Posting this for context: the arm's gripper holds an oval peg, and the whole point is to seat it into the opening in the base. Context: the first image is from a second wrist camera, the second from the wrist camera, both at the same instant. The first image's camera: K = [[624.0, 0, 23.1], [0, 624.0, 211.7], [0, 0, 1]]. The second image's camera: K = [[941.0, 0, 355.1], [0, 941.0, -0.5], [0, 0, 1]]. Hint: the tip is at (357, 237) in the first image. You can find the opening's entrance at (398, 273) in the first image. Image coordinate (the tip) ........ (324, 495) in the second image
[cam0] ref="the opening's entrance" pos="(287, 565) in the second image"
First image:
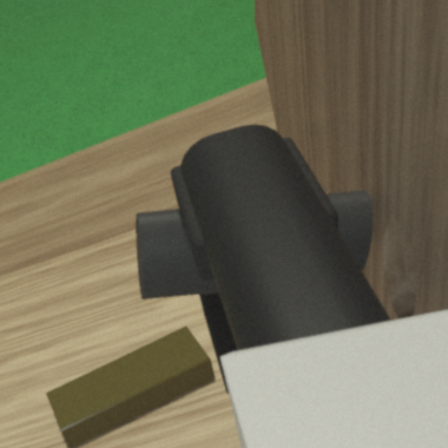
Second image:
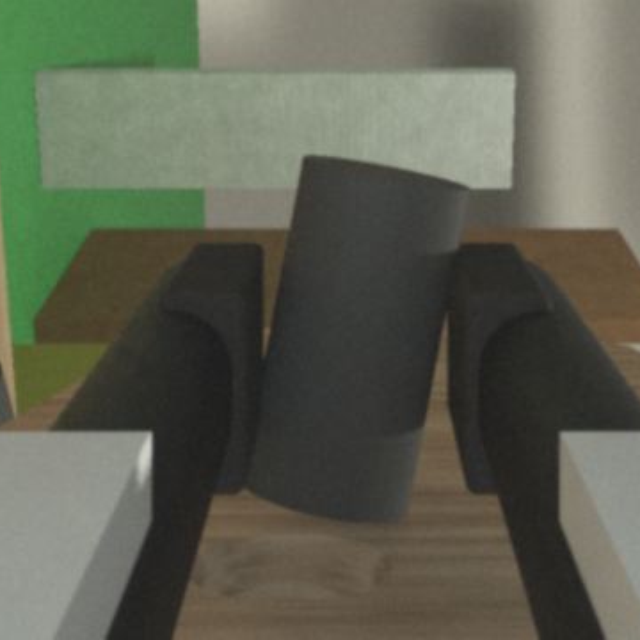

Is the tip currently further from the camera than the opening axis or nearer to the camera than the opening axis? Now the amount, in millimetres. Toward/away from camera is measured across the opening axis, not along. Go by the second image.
6.3 mm further
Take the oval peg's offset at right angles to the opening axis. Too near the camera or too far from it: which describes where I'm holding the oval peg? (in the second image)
Too far from it.
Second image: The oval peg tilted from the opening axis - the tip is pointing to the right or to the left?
left
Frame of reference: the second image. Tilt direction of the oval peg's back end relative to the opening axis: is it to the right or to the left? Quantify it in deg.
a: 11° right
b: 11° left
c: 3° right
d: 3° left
a
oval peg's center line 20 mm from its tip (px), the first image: (236, 248)
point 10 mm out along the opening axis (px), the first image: (334, 287)
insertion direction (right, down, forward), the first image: [0.95, -0.25, -0.21]
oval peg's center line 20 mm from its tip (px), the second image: (358, 318)
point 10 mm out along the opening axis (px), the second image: (287, 469)
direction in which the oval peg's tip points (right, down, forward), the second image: [-0.19, 0.98, 0.00]
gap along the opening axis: 3.9 mm
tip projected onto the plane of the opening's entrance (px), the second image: (324, 530)
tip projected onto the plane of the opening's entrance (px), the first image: (381, 231)
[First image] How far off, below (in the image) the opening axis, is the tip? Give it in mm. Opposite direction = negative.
-7.2
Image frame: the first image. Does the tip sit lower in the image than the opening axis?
no
